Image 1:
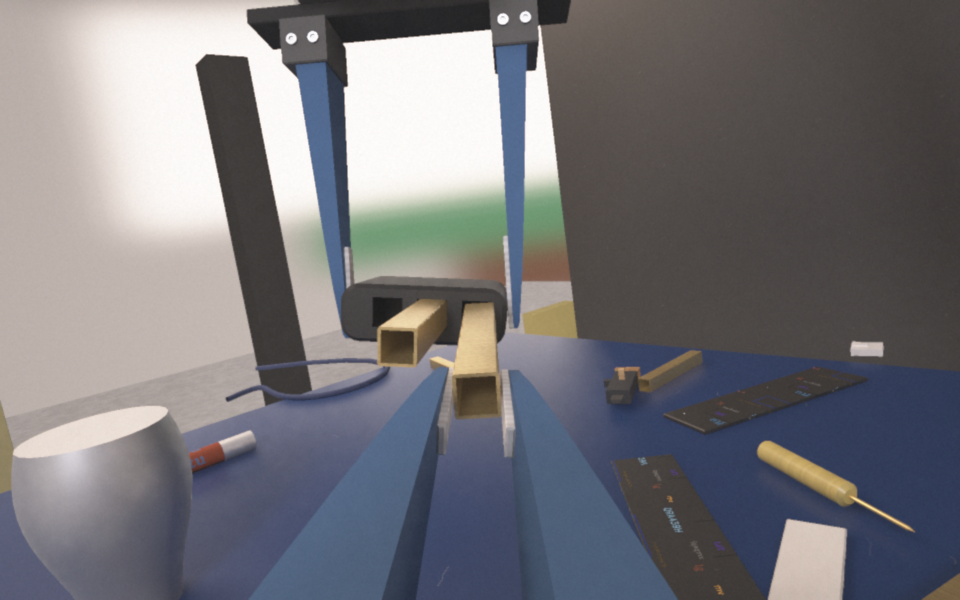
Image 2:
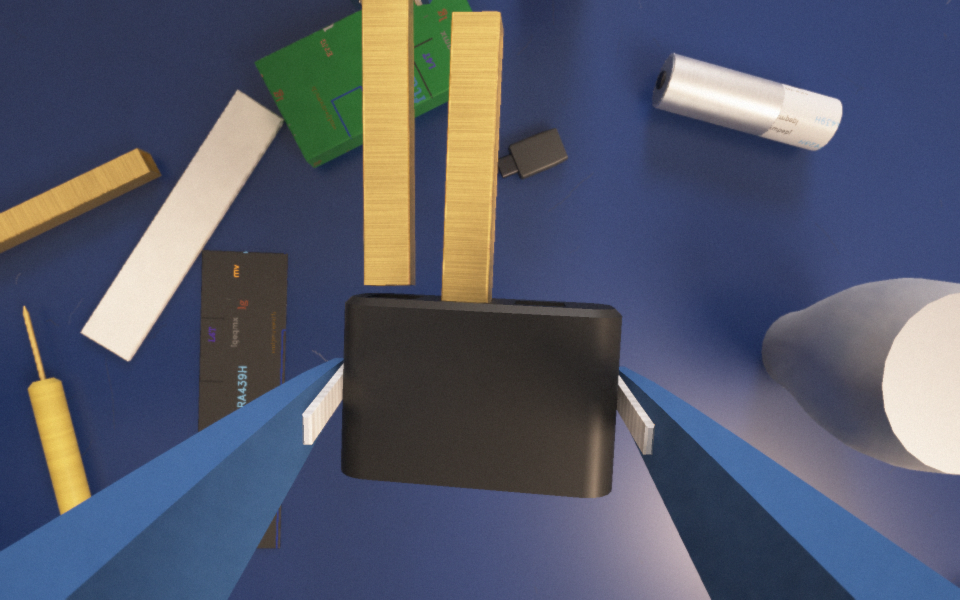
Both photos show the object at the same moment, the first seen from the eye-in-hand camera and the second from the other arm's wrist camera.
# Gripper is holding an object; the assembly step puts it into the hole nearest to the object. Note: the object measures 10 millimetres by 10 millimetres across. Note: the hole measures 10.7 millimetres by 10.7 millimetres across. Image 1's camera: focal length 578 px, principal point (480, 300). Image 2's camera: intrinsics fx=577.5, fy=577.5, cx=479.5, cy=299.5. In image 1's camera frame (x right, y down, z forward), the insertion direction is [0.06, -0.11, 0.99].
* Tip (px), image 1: (480, 317)
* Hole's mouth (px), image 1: (476, 316)
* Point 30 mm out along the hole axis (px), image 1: (469, 330)
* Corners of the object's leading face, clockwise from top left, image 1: (464, 304), (493, 302), (495, 330), (466, 332)
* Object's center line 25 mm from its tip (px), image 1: (479, 334)
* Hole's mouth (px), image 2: (396, 296)
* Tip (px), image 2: (390, 285)
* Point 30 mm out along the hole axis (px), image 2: (400, 158)
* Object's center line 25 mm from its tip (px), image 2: (389, 172)
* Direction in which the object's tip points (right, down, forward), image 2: [0.01, 1.00, 0.00]
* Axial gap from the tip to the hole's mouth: 2 mm
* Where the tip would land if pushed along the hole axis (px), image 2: (390, 296)
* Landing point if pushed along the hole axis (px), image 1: (480, 316)

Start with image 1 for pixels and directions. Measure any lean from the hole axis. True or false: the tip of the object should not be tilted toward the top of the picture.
True

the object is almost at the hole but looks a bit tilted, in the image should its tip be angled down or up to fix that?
its tip should be angled down.

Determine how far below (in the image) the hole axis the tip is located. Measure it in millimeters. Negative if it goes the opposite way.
0

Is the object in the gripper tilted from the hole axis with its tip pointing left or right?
Left

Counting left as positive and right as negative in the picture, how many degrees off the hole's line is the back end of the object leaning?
-3°

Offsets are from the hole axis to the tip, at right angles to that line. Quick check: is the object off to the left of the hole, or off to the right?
It's off to the right.

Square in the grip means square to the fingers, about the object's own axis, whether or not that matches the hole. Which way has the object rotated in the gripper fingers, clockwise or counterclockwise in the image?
Counterclockwise

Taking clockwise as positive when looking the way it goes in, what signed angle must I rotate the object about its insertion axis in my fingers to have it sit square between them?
6°

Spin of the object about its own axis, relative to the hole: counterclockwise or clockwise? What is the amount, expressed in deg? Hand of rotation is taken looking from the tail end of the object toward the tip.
5° counterclockwise

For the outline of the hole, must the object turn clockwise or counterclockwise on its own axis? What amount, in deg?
5° clockwise

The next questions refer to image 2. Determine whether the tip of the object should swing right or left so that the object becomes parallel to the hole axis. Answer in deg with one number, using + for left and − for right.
2

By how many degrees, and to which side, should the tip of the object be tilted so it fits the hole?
2° to the left
